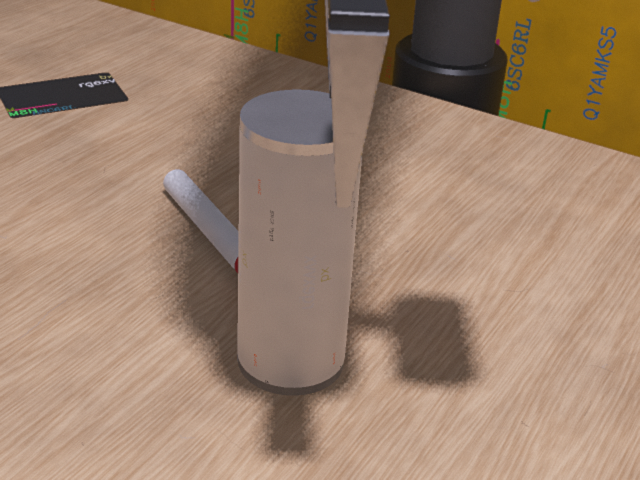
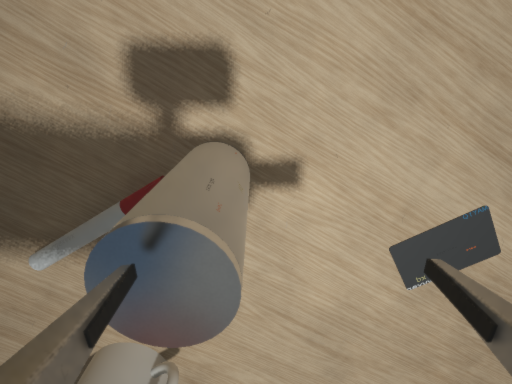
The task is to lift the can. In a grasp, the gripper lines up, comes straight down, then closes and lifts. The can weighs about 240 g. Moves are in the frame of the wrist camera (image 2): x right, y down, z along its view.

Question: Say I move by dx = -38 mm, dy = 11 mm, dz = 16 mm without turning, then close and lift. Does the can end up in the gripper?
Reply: Yes.
